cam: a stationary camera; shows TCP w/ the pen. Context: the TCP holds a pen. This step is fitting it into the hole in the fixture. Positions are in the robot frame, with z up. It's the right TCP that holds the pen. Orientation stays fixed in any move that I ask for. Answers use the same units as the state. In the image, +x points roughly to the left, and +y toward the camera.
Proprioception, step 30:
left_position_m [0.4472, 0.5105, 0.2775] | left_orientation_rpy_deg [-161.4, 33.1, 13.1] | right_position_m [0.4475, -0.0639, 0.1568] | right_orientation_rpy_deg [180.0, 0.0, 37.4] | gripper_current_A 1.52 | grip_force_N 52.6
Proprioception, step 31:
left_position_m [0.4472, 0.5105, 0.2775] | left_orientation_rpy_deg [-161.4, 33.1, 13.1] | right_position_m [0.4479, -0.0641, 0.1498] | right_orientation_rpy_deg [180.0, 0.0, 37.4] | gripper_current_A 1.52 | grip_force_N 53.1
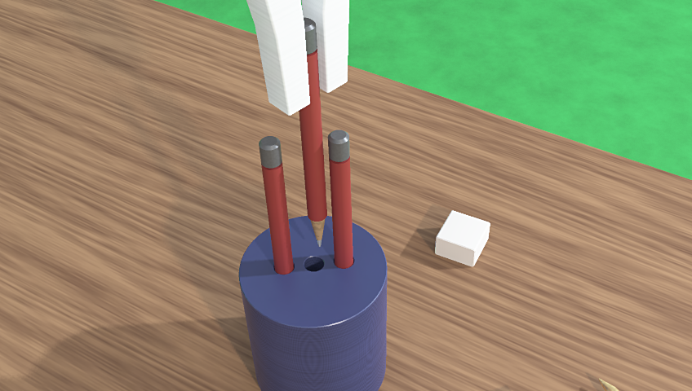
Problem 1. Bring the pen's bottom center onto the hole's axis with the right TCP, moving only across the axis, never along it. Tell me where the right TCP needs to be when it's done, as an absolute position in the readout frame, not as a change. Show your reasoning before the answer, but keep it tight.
Now at [0.4479, -0.0641, 0.1498]
Move by [0.0028, 0.0011, 0.0000]
x: 0.4479 + 0.0028 = 0.4507
y: -0.0641 + 0.0011 = -0.0630
z: 0.1498 + 0.0000 = 0.1498
Answer: [0.4507, -0.0630, 0.1498]

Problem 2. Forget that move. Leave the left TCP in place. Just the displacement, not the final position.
[0.0000, 0.0000, 0.0000]
